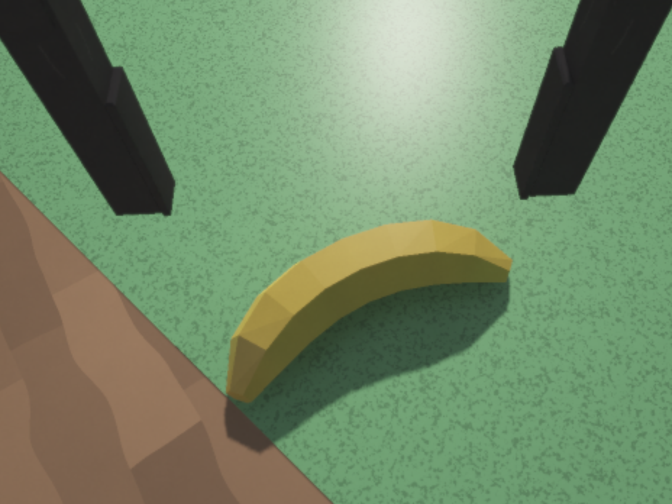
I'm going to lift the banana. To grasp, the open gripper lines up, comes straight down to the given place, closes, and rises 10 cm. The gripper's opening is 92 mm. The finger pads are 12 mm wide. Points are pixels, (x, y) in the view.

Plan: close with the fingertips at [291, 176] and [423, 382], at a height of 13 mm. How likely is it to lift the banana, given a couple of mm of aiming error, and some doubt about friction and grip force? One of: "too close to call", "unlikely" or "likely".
too close to call
